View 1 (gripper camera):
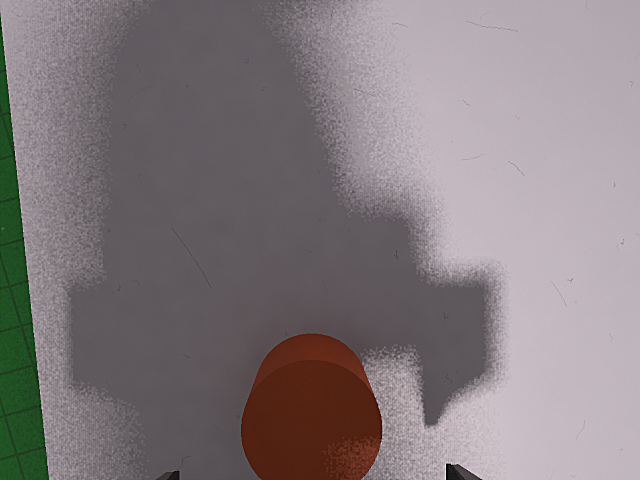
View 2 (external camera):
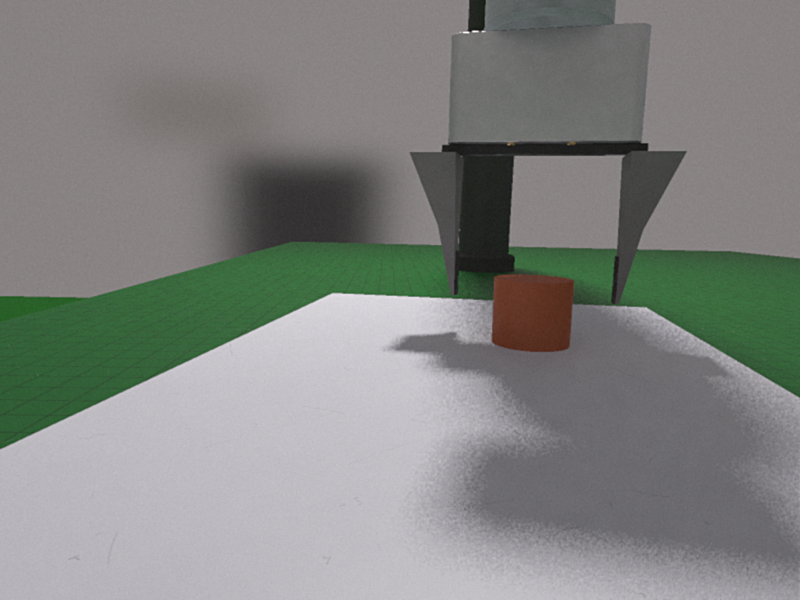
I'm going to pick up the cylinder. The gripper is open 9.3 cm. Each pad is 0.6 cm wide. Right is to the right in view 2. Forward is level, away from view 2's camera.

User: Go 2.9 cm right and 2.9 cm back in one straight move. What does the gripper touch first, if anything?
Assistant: The cylinder
